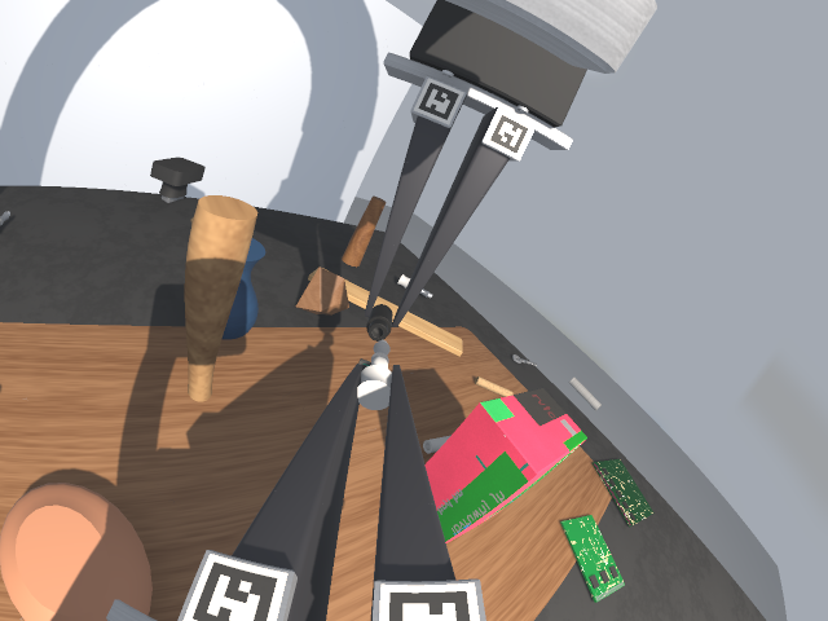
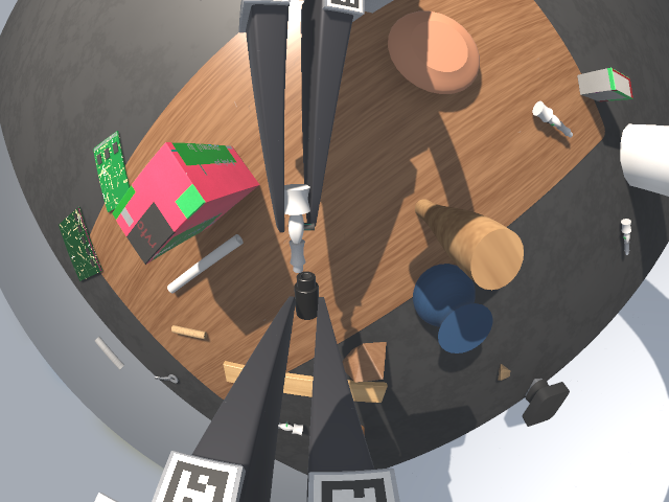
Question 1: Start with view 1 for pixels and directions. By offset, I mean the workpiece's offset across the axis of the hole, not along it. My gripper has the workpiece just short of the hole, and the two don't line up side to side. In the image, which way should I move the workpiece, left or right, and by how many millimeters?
Left, 3.3 mm
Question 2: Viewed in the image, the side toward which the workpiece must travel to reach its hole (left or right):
Left
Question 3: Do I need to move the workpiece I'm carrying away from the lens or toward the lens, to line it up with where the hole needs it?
I need to move it toward the lens.
